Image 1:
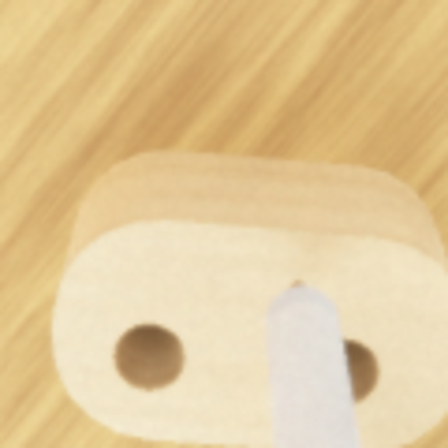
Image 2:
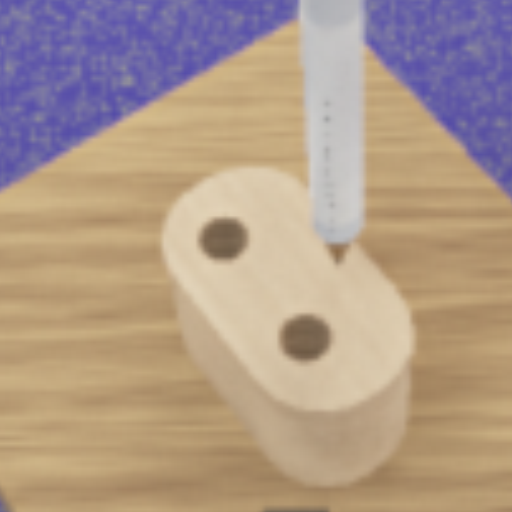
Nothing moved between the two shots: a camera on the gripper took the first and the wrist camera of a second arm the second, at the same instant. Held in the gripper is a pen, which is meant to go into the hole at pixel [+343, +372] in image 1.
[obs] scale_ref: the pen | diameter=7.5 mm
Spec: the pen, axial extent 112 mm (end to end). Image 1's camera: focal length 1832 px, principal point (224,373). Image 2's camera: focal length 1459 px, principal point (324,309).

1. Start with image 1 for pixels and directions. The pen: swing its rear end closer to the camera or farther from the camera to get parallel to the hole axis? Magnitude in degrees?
0.0°
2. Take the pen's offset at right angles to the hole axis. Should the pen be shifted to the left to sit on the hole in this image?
No
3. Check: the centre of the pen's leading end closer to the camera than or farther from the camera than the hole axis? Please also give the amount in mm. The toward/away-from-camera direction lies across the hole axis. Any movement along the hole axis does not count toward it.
12.4 mm closer
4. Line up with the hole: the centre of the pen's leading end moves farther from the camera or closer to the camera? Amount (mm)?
12.4 mm farther
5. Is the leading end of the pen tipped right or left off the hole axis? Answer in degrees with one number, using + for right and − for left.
0.0
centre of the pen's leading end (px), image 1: (297,282)
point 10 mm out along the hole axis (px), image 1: (349,406)
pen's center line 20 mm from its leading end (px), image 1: (304,346)
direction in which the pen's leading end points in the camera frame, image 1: [0.00, -0.37, 0.93]
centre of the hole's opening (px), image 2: (305,337)
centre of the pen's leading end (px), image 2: (338,263)
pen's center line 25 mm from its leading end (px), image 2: (335,174)
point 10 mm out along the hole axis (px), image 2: (303,306)
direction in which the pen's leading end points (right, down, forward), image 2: [0.02, 0.48, 0.88]
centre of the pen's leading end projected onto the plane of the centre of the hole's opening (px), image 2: (338,270)
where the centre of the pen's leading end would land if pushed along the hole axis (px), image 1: (296,275)
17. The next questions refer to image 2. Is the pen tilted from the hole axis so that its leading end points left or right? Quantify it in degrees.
0.0°
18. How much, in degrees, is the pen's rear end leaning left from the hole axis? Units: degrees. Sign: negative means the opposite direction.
0.0
